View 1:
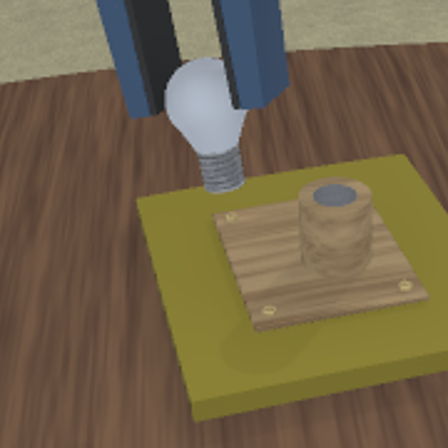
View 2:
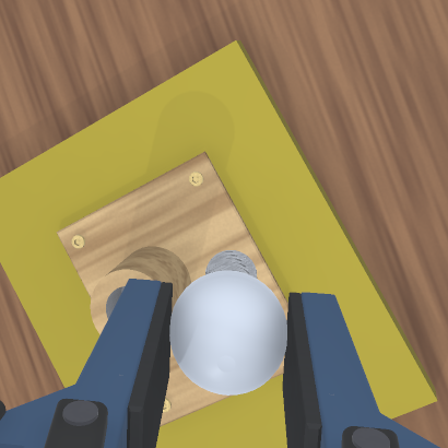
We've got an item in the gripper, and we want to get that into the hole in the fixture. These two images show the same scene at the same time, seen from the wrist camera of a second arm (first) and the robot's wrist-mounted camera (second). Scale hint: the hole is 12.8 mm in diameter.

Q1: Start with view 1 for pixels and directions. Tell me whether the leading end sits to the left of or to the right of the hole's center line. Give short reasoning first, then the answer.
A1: Leading end at x=225, y=185, hole at x=334, y=195
Gap along the axis ≈ 8.9 mm
Pushed straight in, it lands at x=227, y=212
Its miss has a component of 107.9 px left
Scale that way ≈ 3.48 px/mm
Offset = 107.9 / 3.48 = 31.0 mm
Answer: left
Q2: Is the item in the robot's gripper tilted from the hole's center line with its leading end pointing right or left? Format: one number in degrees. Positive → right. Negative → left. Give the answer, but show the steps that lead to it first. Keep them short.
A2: Leading end at x=225, y=185
30 mm back along its center line: x=204, y=85
If it were straight, that would be at x=216, y=89
The difference has a component of 13.1 px left
At about 3.75 px/mm, that's 13.1 / 3.75 = 3.5 mm
Its rear end leans asin(3.5 / 30) = 7° that way, so its leading end points right
Answer: 7
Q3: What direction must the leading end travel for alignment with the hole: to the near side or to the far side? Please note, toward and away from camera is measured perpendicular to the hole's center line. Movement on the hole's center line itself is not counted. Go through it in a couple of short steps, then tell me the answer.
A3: View 1: leading end at x=225, y=185, hole at x=334, y=195
View 2: leading end at x=231, y=273, hole at x=129, y=310
Let g be the gap along the axis, d the offset away from view 1's camera, and s the offset to the right in view 1
s ≈ -31.0 mm
In view 1 it looks 3.7 mm out along the axis: 0.86 g + 0.52 d + 0.03 s = 3.7
In view 2 it looks 11.1 mm across the axis (right is positive): 0.85 d - 0.52 s = 11.1
Solving: g = 9.0 mm, d = -5.9 mm
Answer: far side
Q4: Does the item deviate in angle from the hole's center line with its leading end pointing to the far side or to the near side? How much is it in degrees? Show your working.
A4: If it were straight, the item would be seen about 60° from end-on
It's seen about 70° from end-on
Its rear end leans 70 - 60 = 10° to the far side, so its leading end points to the near side
Answer: 10° to the near side
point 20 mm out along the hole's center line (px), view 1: x=333, y=134
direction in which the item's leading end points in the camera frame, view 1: [0.16, 0.79, 0.59]
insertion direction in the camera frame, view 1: [0.04, 0.69, 0.73]
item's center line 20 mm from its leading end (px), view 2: x=229, y=316
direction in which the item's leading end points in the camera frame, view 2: [0.10, -0.19, 0.98]
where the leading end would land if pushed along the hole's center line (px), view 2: x=238, y=261
